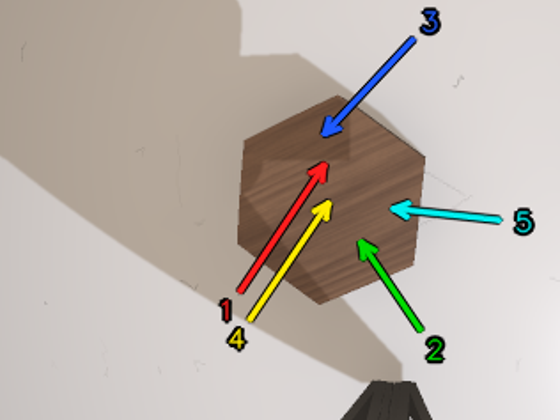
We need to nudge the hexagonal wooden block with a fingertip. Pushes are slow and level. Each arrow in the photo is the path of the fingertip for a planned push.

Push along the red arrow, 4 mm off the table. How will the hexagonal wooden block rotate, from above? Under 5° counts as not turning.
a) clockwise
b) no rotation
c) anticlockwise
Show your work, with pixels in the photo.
The push goes from (240, 290) to (324, 165).
In the photo, it goes mostly up.
The center of mass is at (333, 198).
The push's line passes left of the center of mass.
Pushing up, left of the center of mass, turns it clockwise.
Answer: a
